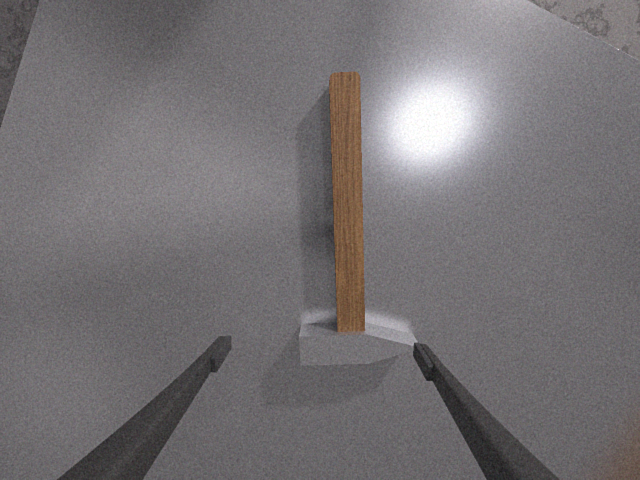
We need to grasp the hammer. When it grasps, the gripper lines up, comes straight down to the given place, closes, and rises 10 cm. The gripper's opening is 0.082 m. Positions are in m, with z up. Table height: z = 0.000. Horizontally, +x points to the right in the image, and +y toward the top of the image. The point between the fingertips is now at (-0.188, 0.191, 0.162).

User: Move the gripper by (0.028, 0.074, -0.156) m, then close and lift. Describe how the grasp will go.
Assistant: It swings in the fingers, since they grip too far from its center of mass.
